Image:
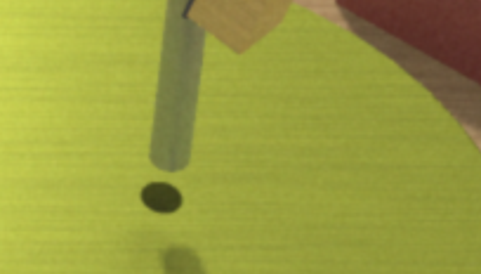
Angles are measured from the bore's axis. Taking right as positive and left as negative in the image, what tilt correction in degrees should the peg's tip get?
-4°

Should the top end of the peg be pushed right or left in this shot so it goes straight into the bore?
Right.

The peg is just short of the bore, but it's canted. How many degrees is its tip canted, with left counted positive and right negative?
-4°

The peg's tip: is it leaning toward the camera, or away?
toward

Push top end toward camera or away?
toward

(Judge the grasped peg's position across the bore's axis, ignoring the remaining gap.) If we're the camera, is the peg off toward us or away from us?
toward us

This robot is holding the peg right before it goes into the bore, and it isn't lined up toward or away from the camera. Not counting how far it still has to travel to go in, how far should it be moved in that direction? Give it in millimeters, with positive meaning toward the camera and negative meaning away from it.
-1.0 mm

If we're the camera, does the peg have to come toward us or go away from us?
away from us
